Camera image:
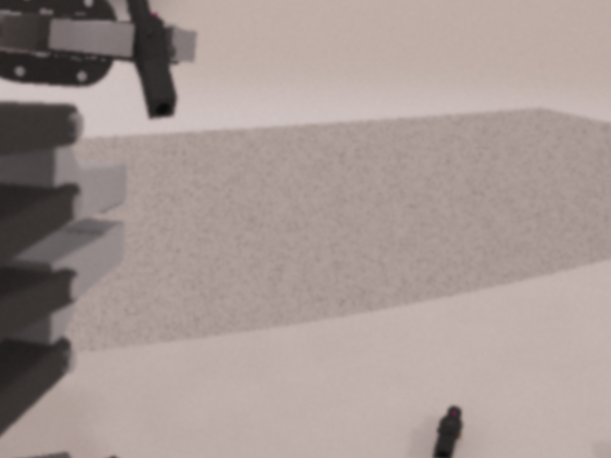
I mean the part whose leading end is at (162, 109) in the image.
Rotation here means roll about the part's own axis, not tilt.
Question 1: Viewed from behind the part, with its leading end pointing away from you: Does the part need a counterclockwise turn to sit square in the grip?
yes
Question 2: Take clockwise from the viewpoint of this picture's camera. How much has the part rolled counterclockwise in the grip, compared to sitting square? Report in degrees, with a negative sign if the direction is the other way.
+18
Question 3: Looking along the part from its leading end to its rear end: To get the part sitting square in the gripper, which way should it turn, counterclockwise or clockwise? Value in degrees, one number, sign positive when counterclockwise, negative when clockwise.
-18
